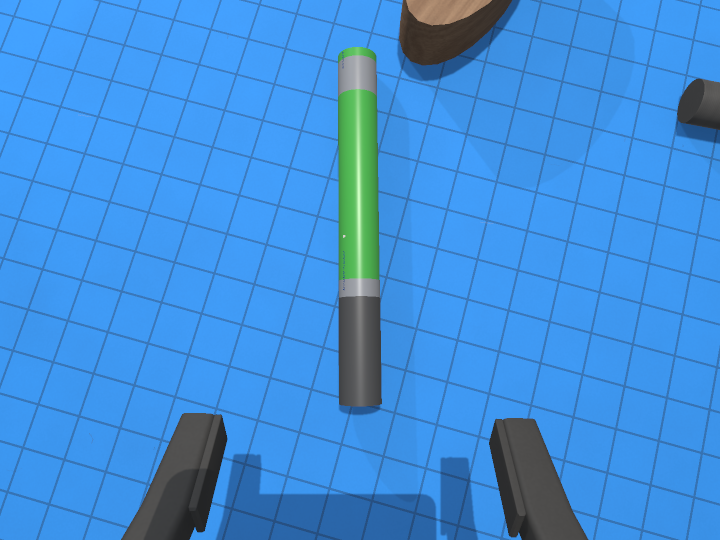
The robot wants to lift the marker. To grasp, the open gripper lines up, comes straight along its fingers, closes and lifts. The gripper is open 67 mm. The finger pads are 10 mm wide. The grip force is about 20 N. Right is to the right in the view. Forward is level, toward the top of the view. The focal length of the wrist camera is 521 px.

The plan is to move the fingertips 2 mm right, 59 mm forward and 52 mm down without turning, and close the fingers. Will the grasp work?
No.

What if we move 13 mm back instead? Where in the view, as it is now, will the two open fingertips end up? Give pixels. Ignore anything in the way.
(223, 478) and (493, 482)

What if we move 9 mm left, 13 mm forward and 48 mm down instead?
(236, 366) and (430, 369)

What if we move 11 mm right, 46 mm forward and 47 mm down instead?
(295, 269) and (484, 272)

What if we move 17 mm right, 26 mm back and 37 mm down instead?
(306, 493) and (519, 497)

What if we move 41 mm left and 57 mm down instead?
(152, 401) and (338, 404)

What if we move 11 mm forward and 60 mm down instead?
(267, 368) and (449, 371)

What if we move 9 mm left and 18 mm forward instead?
(193, 353) and (454, 357)
